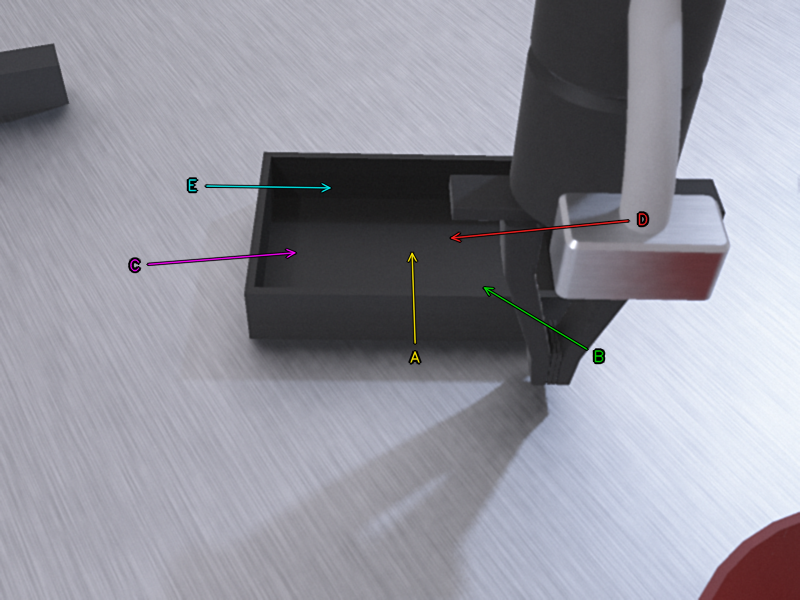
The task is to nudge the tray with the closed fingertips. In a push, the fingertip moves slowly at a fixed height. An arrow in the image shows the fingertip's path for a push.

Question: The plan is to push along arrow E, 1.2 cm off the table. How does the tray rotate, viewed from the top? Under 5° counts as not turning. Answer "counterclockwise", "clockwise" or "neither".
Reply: clockwise

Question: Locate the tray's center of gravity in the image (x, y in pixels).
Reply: (409, 250)
